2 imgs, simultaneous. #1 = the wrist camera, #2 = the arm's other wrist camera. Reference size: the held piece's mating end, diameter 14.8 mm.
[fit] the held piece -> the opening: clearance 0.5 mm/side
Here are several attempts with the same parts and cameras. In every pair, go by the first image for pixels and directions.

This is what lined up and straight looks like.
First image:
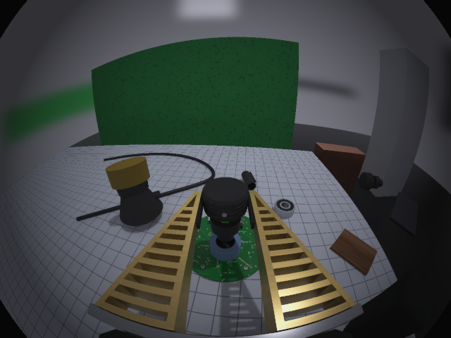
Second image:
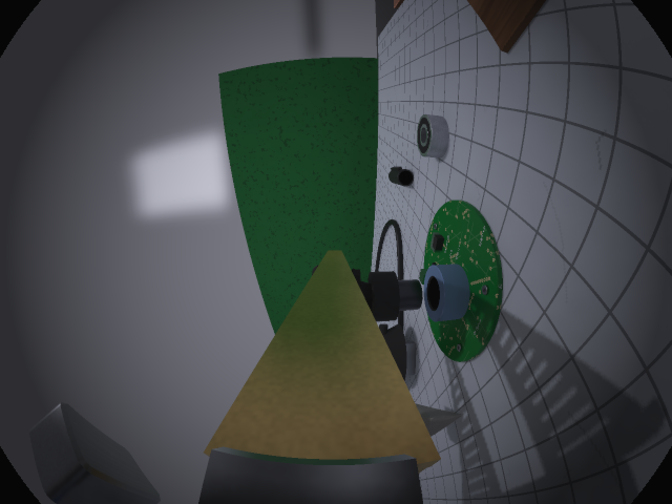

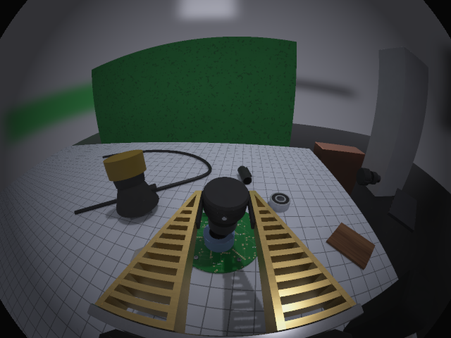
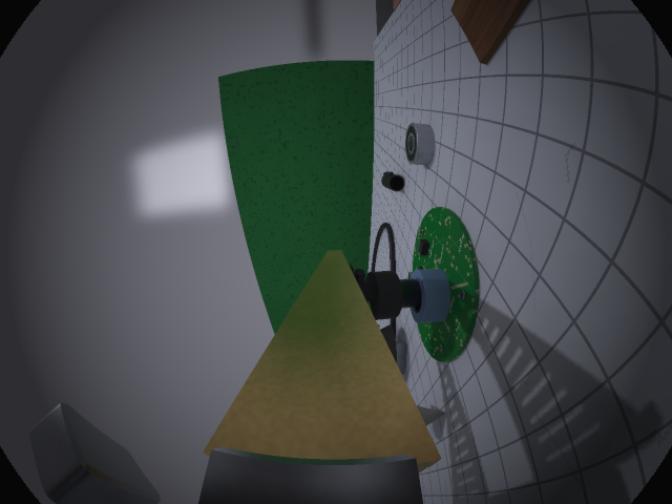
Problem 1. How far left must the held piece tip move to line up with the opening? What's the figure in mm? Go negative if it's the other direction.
2.4
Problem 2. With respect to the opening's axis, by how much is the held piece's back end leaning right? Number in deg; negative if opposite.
4.4
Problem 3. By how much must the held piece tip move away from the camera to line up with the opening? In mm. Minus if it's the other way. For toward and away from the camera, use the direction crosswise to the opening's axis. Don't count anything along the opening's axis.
-0.1
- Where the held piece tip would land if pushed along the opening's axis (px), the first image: (221, 231)
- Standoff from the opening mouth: 1.4 mm

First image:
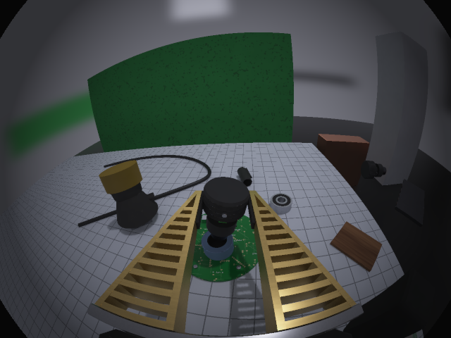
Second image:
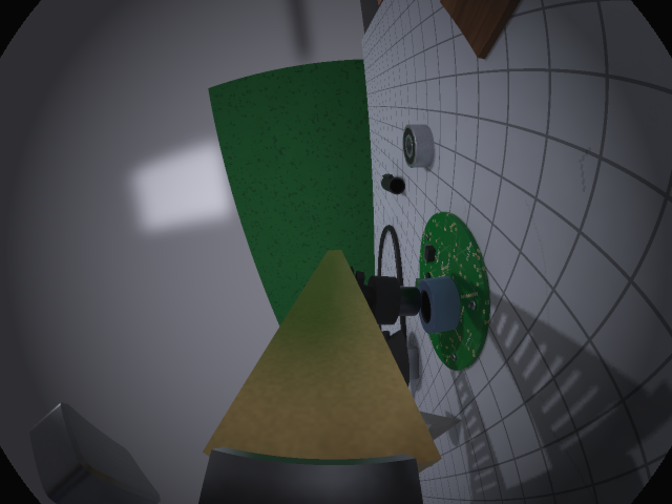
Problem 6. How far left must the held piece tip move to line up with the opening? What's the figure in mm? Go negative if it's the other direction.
2.8
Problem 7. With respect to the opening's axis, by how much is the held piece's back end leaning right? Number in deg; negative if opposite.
11.6
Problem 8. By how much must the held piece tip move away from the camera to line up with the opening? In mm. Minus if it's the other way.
-1.8
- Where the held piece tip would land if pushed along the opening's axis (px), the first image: (219, 237)
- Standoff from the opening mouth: 4.9 mm

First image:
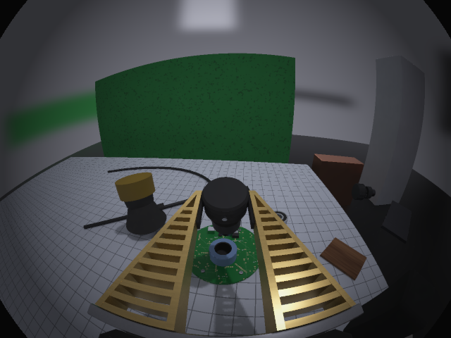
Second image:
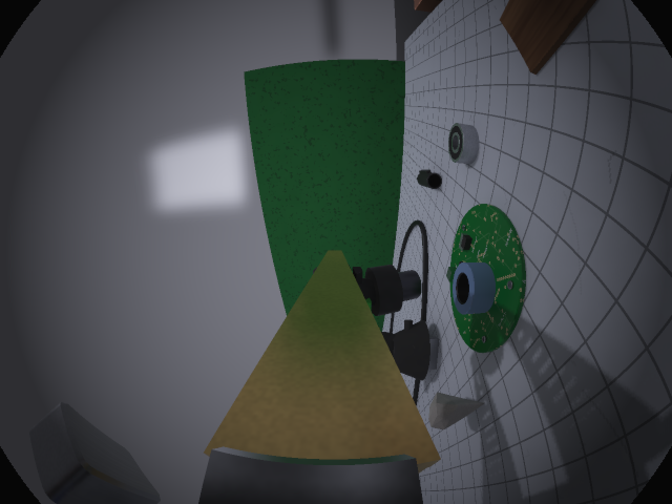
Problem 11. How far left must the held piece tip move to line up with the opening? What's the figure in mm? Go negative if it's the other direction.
3.5
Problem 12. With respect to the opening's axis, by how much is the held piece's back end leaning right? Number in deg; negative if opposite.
-1.6
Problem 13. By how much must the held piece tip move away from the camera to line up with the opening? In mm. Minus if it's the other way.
0.1
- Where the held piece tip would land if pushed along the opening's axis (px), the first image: (226, 248)
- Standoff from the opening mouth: 27.7 mm

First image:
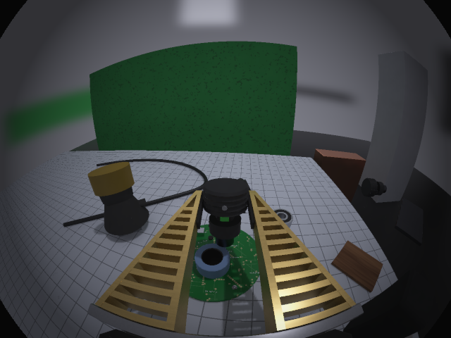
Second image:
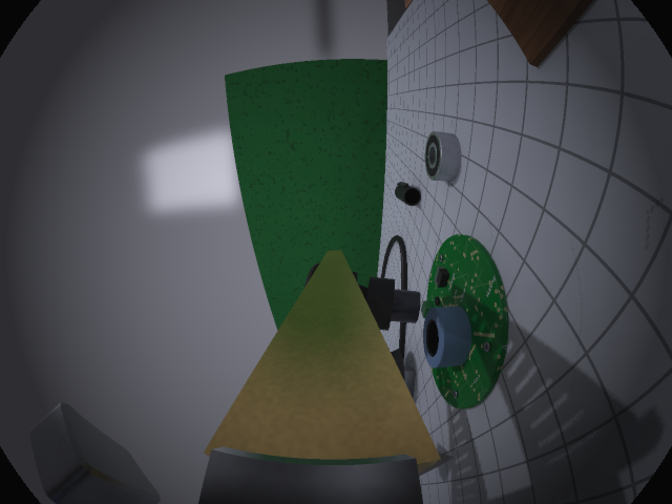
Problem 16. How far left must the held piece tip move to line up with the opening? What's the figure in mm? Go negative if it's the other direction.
10.6
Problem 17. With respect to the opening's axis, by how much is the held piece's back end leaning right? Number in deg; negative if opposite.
1.3
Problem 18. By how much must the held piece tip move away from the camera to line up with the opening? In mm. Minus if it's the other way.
-10.0
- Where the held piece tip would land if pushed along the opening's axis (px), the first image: (224, 246)
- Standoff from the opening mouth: 6.5 mm

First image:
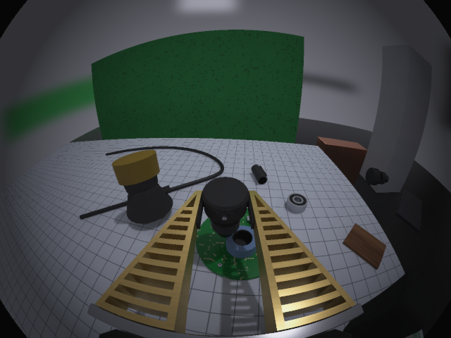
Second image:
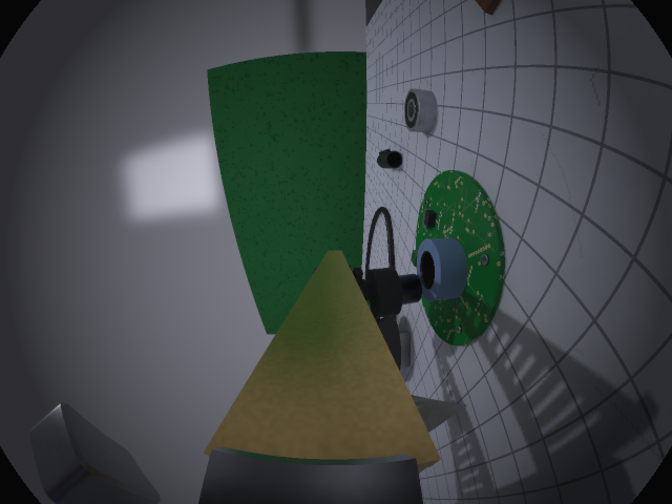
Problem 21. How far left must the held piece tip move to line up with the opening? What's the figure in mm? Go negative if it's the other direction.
-15.4
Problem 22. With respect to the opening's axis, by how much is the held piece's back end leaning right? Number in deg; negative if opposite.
0.6
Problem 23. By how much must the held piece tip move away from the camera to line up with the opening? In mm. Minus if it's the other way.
-5.5
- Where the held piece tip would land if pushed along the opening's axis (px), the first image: (225, 231)
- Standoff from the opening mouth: 0.8 mm
